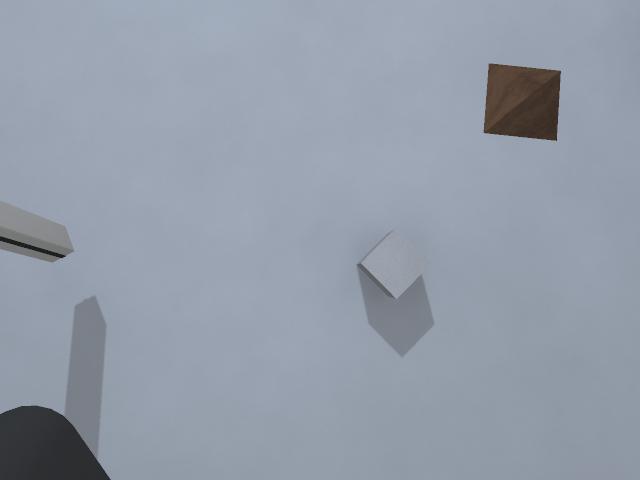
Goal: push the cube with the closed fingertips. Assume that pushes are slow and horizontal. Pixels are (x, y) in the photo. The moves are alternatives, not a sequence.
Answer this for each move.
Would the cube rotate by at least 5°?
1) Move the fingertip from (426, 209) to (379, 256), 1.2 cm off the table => Yes.
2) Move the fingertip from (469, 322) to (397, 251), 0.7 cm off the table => Yes.
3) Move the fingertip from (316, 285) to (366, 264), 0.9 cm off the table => Yes.
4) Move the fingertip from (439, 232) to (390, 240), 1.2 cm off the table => Yes.
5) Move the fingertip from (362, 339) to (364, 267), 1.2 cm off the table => Yes.
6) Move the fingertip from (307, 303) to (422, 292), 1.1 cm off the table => Yes.
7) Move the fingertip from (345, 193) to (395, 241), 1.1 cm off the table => Yes.
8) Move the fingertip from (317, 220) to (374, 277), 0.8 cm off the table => Yes.
